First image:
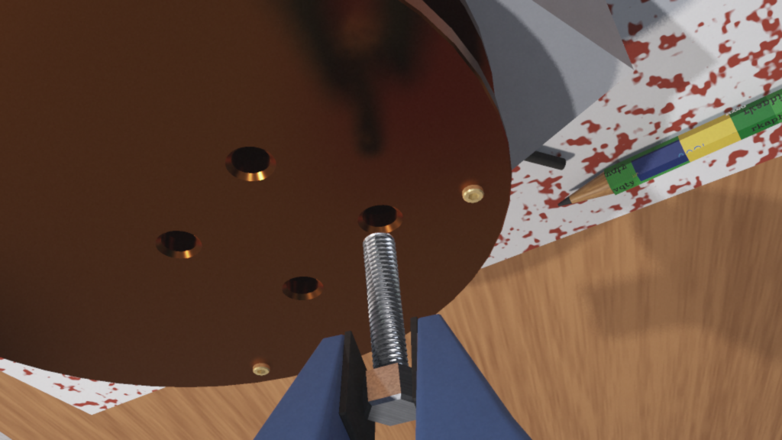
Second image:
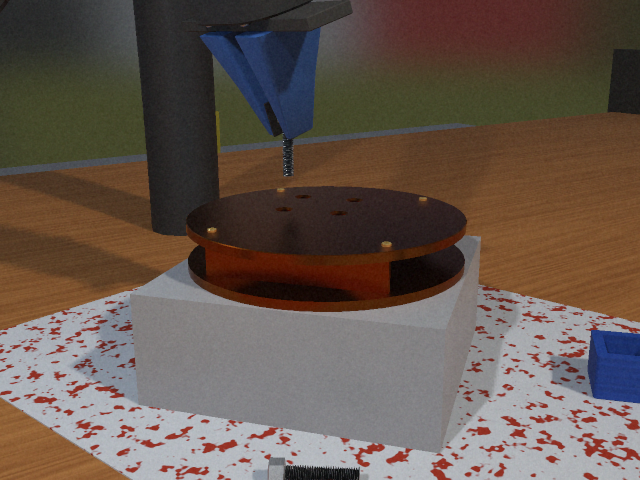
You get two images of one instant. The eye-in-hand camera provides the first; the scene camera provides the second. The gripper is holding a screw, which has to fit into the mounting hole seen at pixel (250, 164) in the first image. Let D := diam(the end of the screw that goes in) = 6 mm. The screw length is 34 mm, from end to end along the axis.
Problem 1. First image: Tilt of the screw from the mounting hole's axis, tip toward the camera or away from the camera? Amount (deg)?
0.2° toward
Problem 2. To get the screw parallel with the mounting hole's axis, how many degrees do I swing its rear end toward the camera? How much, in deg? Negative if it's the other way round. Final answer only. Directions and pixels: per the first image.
0.2
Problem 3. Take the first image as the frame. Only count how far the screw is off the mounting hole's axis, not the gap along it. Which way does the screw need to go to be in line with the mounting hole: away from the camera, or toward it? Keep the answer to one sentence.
It needs to go toward the camera.
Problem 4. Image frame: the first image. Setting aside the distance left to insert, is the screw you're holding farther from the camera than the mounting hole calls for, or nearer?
Farther
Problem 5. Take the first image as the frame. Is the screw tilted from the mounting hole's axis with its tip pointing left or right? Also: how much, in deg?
0.3° left
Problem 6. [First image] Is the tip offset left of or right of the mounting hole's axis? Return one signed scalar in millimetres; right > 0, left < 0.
23.0
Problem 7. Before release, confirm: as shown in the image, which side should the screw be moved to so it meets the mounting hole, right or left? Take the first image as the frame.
Left
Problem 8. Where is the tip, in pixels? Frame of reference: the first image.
[378, 241]
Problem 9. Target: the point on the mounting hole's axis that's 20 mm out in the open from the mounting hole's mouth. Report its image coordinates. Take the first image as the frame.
[247, 251]
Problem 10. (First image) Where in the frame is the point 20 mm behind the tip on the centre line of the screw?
[387, 335]
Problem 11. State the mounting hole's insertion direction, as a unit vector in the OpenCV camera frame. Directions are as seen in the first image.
[-0.08, -0.77, 0.64]
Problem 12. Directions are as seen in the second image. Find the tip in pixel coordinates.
[288, 176]
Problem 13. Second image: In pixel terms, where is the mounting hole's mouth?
[284, 209]
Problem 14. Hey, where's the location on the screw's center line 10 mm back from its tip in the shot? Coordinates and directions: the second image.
[288, 157]
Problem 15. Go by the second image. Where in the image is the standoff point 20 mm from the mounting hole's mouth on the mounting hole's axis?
[283, 169]
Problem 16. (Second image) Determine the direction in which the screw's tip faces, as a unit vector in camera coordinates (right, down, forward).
[0.00, 0.96, 0.26]
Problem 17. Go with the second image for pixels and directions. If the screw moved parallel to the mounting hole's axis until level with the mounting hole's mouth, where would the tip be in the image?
[288, 198]
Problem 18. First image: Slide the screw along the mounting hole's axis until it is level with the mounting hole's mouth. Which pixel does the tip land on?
[374, 192]
